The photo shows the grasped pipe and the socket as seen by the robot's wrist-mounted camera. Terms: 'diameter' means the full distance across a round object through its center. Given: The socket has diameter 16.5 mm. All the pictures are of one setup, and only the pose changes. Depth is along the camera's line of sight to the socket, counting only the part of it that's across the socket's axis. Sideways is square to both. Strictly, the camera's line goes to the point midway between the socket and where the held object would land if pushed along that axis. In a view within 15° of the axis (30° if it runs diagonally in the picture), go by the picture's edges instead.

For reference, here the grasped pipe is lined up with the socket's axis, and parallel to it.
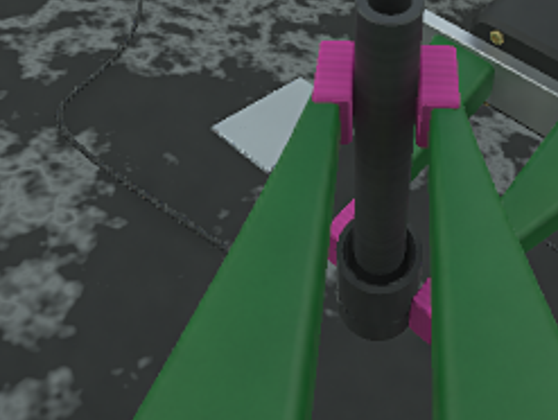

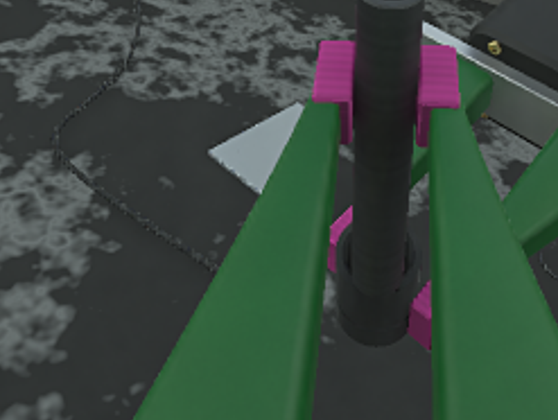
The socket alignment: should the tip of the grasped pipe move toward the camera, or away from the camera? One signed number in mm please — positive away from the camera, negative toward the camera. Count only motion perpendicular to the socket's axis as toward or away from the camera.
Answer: 6
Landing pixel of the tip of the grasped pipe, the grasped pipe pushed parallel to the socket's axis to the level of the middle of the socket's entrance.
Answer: (377,275)

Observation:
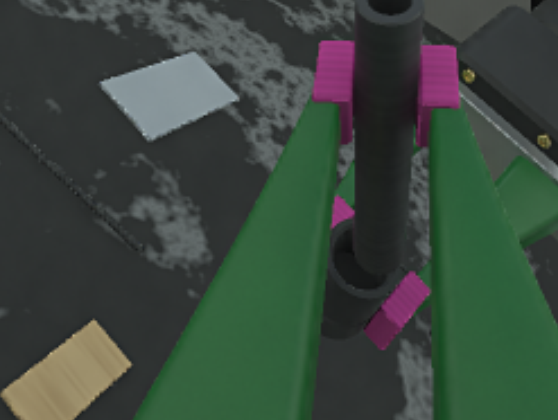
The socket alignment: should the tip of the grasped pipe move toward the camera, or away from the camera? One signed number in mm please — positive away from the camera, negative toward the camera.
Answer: 4
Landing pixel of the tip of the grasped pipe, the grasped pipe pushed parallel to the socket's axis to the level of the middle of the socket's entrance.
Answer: (362,274)

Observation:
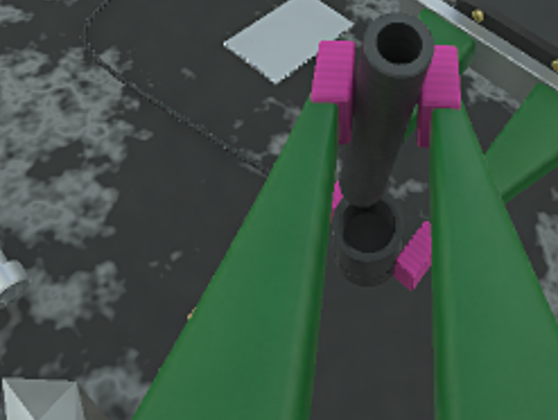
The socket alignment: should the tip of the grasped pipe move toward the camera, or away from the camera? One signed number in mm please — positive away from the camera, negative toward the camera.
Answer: -1
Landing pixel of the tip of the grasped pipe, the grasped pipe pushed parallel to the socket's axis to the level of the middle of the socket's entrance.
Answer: (362,220)

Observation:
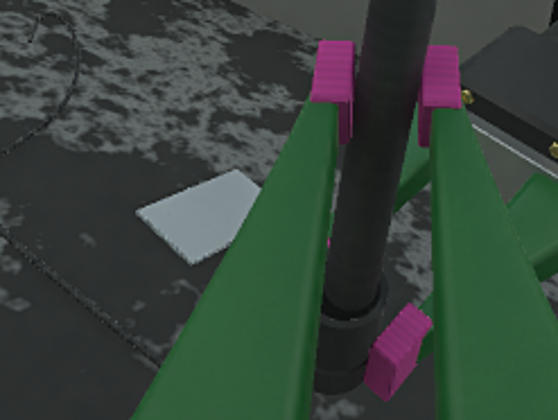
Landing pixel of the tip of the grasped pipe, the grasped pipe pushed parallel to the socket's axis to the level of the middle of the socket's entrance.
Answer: (349,286)

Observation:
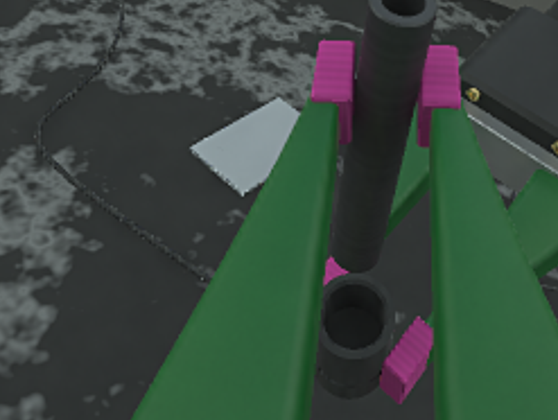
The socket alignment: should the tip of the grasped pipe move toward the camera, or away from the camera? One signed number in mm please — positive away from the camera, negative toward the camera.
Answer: -5
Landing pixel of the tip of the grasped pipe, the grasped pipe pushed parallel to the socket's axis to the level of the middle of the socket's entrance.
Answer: (351,293)

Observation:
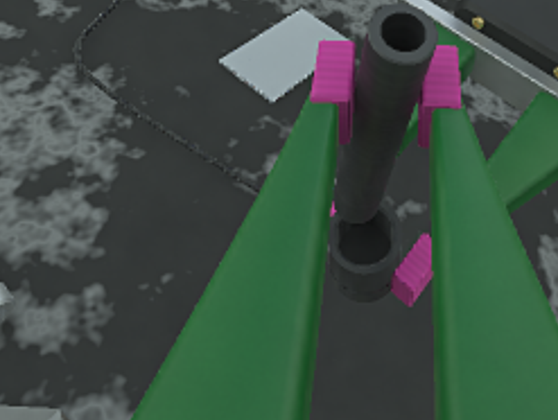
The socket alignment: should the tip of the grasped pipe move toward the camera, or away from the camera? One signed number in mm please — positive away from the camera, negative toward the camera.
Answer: -1
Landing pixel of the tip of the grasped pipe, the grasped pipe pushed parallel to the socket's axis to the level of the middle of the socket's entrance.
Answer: (356,231)

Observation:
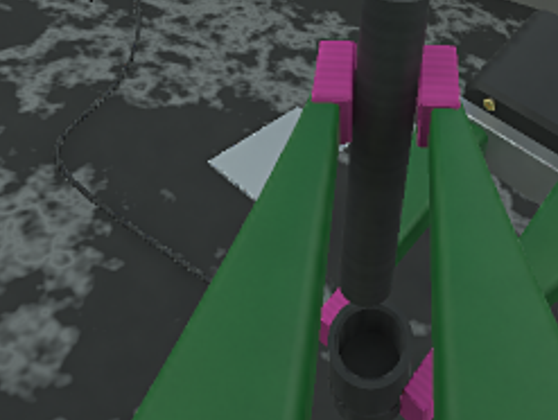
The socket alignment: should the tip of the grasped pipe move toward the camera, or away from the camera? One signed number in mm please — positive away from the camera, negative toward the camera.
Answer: -3
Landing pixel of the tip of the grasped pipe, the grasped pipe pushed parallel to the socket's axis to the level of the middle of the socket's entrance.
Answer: (364,327)
